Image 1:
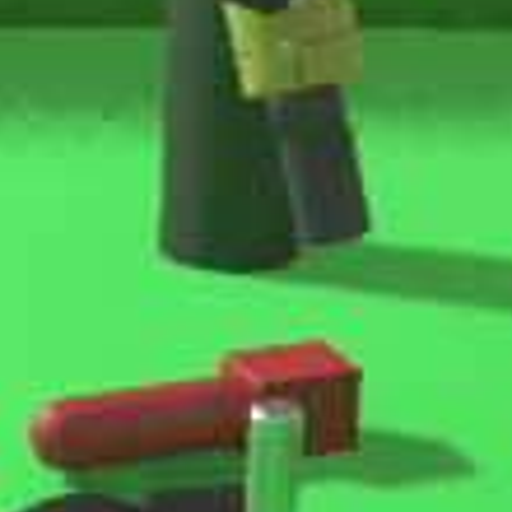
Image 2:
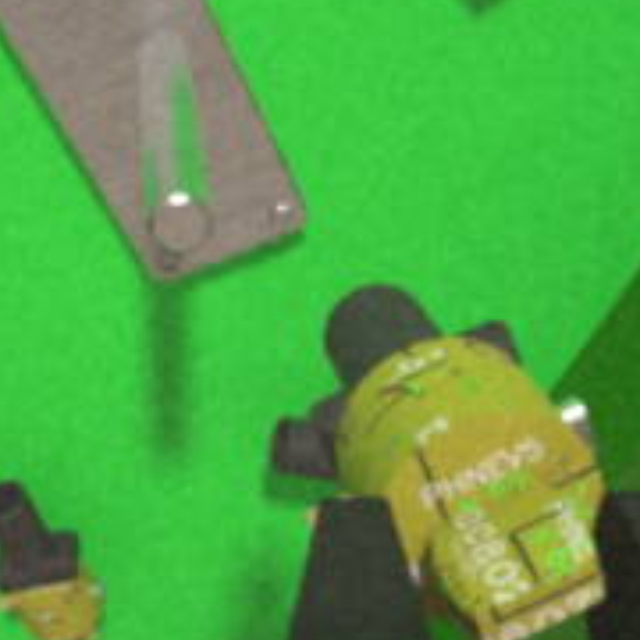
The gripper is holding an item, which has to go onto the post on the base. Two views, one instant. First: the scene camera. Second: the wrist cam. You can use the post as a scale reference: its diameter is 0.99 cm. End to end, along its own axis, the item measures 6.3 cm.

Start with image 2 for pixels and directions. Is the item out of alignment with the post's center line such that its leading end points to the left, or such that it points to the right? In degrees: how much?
Left, 5.0 degrees
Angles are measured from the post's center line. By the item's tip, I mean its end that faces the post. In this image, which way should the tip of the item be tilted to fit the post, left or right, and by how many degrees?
Right, 5.0 degrees
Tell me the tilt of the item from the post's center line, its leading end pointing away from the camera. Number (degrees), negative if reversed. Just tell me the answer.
16.6
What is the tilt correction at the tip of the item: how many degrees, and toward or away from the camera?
16.6° toward the camera
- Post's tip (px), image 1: (277, 408)
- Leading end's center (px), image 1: (336, 237)
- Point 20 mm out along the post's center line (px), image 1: (282, 310)
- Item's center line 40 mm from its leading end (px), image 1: (294, 34)
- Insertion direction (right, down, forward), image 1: [-0.03, 0.90, 0.44]
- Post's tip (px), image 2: (180, 226)
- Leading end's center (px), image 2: (375, 333)
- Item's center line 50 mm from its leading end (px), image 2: (494, 528)
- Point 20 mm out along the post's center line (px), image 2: (187, 306)
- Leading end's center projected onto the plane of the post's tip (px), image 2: (342, 222)
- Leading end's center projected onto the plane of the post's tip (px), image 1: (328, 367)
